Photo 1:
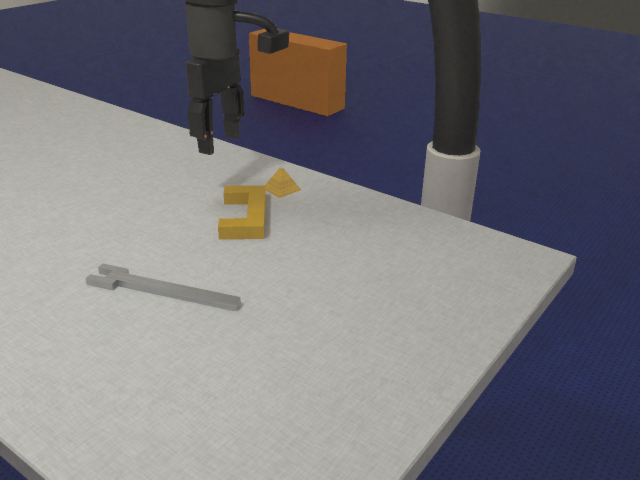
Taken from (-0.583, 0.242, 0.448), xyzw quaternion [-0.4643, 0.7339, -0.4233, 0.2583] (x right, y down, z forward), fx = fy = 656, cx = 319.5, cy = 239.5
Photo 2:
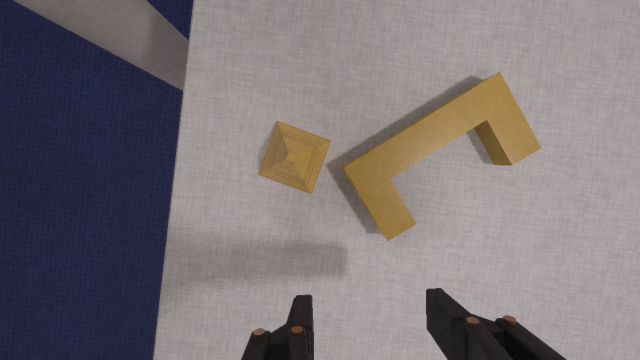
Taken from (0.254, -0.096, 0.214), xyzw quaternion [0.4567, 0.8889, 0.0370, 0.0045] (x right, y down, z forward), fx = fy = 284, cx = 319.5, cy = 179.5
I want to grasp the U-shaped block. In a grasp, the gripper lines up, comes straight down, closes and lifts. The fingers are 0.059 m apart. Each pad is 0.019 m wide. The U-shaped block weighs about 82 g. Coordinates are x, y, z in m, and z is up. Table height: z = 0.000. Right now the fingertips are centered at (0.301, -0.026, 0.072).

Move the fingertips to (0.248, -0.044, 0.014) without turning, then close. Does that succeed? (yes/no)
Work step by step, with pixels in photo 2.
Open fingertips: (335, 197) and (417, 194)
Their height above the table: 0.014 m
Way in: clear.
The fingers overlap it by 0.005 m from their tips.
Width at the pads: 0.037 m
Once gripped, the pads press on it head-on.
Weight: about 82 g
Center of mass: (432, 149), 0.052 m horizontally from the middle of where it's gripped
The pads can hold that.
Answer: yes

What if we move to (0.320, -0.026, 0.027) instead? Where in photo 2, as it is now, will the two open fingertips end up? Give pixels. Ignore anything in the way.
(297, 300) and (383, 296)

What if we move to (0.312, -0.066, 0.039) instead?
(250, 264) and (343, 259)

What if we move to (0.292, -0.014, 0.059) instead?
(339, 300) and (442, 295)
